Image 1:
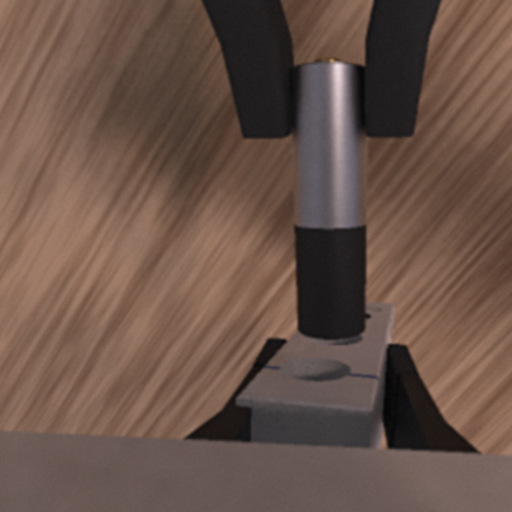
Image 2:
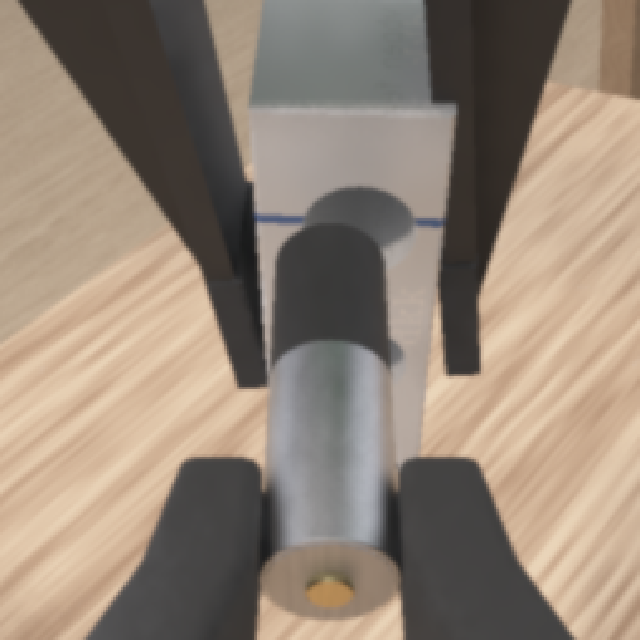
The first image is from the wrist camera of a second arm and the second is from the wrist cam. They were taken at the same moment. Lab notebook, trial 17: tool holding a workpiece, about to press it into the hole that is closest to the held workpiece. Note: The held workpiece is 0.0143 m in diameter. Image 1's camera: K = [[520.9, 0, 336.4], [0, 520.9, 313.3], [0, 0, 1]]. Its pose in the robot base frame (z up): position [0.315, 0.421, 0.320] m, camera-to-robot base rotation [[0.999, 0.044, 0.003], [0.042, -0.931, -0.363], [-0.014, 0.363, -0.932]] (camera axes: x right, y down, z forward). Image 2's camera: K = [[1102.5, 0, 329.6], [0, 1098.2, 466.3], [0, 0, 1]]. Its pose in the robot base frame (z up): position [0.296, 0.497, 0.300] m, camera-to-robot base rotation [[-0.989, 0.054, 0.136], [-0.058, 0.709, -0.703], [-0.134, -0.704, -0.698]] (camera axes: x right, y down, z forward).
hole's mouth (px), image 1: [315, 368]
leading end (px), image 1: [331, 329]
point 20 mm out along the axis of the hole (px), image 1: [318, 278]
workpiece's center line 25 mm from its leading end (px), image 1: [330, 208]
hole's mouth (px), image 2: [359, 232]
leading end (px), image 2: [330, 266]
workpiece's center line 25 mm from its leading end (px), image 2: [330, 404]
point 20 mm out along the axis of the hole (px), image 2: [355, 339]
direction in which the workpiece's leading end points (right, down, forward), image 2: [0.00, -0.75, 0.66]
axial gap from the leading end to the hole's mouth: 10 mm
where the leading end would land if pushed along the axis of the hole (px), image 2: [332, 215]
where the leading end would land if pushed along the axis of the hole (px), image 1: [329, 374]
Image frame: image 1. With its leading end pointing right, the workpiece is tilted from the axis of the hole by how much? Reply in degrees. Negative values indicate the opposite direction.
3
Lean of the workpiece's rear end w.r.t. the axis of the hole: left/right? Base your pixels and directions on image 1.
left
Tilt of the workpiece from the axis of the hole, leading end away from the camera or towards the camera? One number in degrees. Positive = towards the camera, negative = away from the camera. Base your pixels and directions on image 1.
-4
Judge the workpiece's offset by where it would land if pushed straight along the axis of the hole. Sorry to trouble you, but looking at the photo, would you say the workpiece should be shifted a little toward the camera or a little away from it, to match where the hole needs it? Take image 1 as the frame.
away
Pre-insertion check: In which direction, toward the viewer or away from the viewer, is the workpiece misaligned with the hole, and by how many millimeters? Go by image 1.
Toward the viewer, 3 mm
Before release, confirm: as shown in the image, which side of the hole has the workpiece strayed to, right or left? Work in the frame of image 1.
Right
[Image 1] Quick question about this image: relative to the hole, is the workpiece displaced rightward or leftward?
It's displaced rightward.
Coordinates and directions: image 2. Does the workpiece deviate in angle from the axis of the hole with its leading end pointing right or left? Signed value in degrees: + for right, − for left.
-2
